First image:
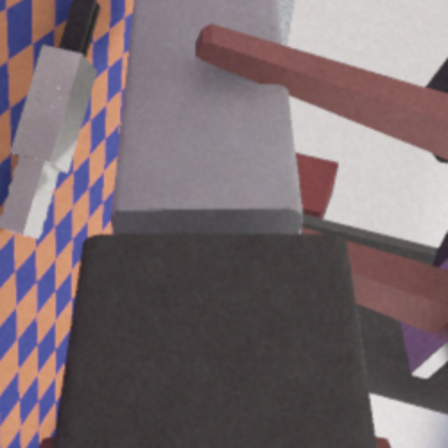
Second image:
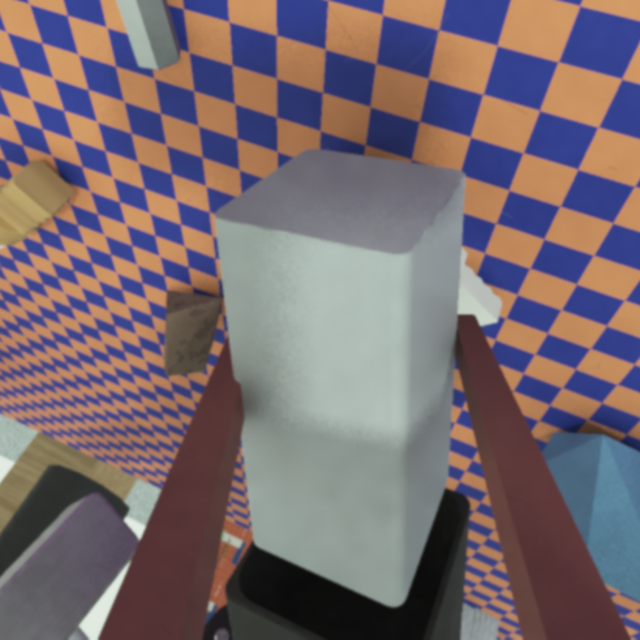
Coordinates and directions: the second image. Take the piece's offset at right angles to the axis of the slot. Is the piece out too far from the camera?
Yes

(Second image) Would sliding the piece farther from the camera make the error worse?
Yes

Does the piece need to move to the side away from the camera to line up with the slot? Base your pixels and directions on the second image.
No

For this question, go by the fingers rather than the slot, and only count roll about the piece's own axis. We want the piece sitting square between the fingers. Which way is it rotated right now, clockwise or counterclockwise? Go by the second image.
Right now it's rotated clockwise, by 25°.

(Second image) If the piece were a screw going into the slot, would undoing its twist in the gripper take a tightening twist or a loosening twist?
It would take a loosening twist of 25 degrees.

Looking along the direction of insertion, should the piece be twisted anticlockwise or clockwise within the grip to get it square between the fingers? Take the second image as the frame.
anticlockwise
